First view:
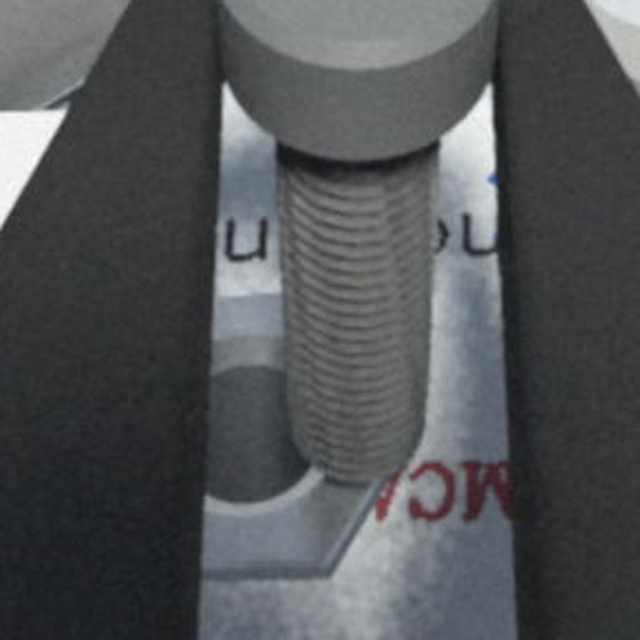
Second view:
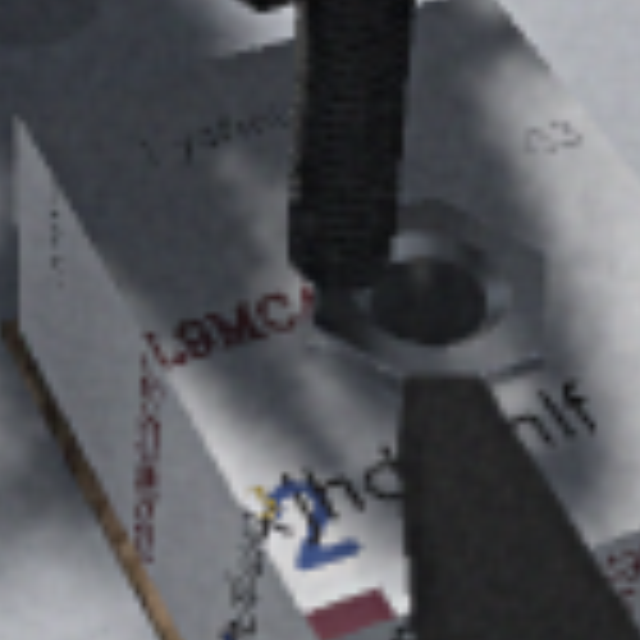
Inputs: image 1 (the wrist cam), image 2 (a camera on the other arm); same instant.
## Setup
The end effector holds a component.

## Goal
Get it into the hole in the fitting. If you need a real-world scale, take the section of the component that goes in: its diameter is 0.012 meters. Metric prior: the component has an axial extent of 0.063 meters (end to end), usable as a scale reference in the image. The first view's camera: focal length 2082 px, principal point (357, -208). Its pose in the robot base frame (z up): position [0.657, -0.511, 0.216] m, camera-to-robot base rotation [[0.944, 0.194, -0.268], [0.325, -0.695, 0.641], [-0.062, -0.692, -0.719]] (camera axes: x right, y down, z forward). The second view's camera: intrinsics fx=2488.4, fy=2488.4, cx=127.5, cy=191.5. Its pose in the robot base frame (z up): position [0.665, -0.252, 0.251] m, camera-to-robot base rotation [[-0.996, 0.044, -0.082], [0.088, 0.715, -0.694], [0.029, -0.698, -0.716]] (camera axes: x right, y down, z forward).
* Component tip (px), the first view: (357, 420)
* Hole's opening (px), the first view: (246, 422)
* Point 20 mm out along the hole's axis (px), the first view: (221, 306)
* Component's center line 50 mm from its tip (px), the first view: (357, 62)
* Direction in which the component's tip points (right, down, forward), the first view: [0.00, 0.70, 0.71]
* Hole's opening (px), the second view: (430, 288)
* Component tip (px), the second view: (340, 254)
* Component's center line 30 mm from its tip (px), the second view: (351, 60)
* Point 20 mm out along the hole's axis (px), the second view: (452, 162)
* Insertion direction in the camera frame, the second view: [-0.03, 0.70, 0.72]
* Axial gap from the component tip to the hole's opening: 6 mm
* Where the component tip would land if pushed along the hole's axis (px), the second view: (334, 293)
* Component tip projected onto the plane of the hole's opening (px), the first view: (362, 455)
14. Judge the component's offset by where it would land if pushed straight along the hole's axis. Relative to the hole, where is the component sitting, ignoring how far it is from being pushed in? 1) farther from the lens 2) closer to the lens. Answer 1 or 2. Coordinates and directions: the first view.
2
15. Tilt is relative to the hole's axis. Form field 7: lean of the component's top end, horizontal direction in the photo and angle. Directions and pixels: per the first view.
Right, 4°
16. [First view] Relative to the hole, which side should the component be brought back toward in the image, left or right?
Left
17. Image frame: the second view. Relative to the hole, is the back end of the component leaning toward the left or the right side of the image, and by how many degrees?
Toward the left side, 3 degrees
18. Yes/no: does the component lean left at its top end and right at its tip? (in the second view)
yes
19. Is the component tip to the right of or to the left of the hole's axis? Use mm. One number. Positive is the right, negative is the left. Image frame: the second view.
-10
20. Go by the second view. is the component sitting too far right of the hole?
no
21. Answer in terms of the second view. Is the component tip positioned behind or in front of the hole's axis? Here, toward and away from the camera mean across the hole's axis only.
In front
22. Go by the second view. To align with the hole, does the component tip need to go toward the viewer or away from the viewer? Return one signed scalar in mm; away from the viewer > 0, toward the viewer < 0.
3
